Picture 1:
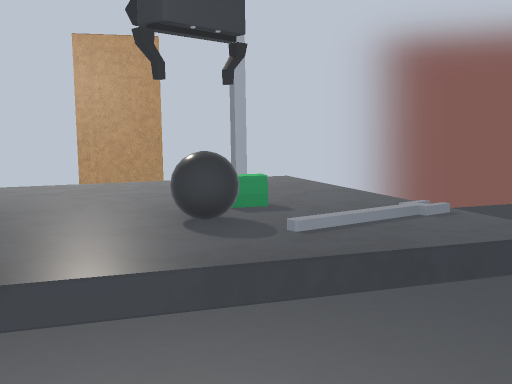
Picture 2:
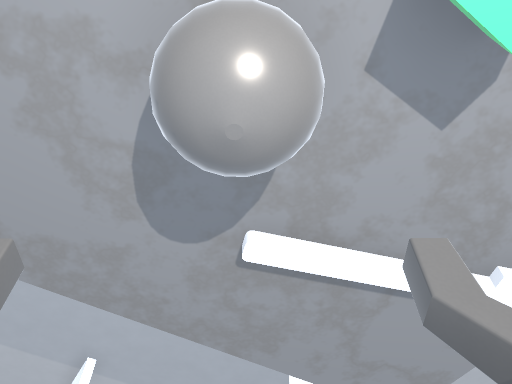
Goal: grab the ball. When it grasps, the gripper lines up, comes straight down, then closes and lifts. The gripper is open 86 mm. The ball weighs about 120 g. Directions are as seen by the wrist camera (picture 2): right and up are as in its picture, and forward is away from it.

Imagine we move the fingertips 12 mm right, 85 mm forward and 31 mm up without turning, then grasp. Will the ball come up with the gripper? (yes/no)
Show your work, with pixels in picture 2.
Open fingertips: (155, 149) and (368, 149)
Their height above the table: 55 mm
Way in: clear.
The fingers overlap it by 14 mm from their tips.
They meet a corner or a slope.
That's too steep for friction to hold.
Answer: no
